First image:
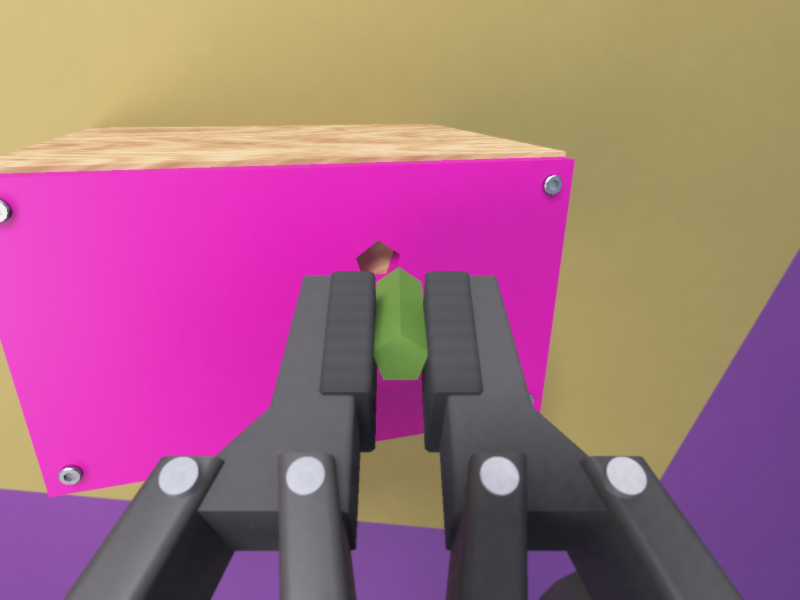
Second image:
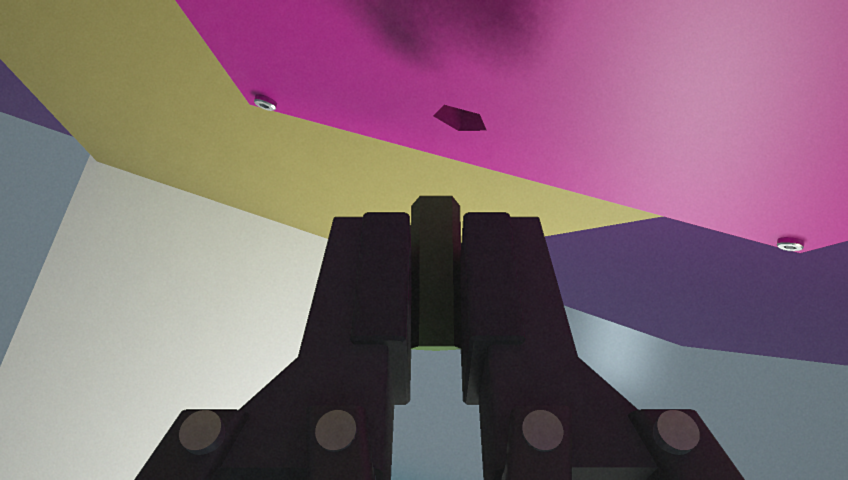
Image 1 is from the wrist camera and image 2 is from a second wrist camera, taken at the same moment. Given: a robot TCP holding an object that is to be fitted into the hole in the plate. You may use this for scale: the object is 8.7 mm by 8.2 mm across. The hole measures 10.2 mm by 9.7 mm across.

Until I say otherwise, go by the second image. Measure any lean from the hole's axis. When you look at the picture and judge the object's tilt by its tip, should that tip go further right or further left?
The tip should go further right.
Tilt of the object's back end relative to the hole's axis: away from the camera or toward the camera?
toward
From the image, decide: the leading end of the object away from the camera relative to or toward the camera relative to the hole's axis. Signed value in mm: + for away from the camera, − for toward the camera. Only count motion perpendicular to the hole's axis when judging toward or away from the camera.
+0.1
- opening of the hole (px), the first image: (378, 263)
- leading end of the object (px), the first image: (399, 288)
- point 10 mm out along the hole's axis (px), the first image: (390, 278)
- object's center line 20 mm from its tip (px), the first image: (400, 343)
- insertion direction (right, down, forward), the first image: [-0.27, -0.37, 0.89]
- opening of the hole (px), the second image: (460, 119)
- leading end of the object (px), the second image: (435, 203)
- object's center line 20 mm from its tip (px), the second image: (436, 319)
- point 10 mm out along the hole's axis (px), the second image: (445, 171)
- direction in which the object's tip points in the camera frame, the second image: [0.00, -0.96, 0.28]
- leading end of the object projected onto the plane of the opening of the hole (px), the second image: (459, 119)
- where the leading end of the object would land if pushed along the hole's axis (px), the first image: (378, 263)
